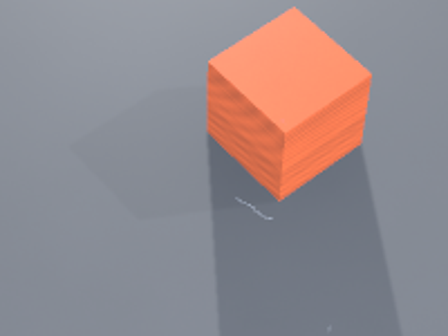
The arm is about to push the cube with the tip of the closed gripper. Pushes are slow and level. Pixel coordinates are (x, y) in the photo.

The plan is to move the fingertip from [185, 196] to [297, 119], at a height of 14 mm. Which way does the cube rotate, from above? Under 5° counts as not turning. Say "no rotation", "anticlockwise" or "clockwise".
anticlockwise
